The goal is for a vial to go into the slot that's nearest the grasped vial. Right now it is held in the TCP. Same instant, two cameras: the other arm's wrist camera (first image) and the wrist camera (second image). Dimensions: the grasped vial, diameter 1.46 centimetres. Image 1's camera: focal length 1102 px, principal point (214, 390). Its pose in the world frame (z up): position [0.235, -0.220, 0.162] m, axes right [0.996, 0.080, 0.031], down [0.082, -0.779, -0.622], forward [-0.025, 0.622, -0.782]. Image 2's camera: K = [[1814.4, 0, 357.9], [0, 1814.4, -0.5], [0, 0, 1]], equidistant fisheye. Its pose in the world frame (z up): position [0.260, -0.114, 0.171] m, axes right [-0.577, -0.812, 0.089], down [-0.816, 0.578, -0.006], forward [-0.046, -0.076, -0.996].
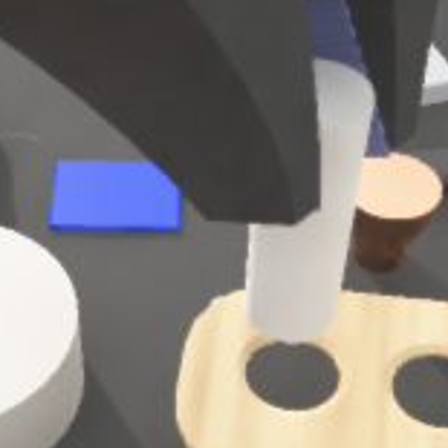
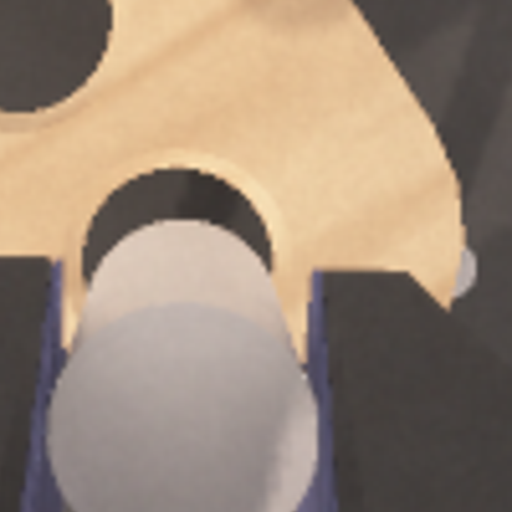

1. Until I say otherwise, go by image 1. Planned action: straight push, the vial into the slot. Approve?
Not yet. Move the vial 1.8 mm right. Then slide it straight in.

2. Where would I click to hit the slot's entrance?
(293, 370)

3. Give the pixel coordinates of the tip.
(289, 311)

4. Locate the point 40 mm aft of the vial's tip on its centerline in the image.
(315, 108)

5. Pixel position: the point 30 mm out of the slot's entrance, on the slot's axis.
(310, 242)

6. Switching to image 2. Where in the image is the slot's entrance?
(177, 264)

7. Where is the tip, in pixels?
(182, 312)

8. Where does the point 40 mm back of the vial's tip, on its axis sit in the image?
(183, 426)

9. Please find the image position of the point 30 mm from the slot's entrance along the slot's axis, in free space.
(172, 325)

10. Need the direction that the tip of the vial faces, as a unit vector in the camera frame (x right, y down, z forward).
[-0.10, 0.01, 1.00]

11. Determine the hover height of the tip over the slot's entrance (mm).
13.8 mm

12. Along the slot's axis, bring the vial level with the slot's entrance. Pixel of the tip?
(183, 285)

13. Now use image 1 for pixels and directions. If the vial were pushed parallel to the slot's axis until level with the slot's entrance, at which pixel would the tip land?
(282, 366)
